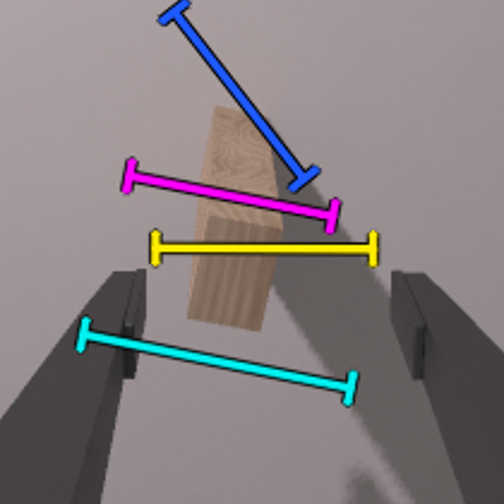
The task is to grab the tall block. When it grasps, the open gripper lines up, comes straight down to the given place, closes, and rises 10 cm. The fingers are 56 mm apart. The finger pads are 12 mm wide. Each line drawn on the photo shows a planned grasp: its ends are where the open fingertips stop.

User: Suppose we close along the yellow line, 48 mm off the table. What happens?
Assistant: It's held firmly, and lifts cleanly.
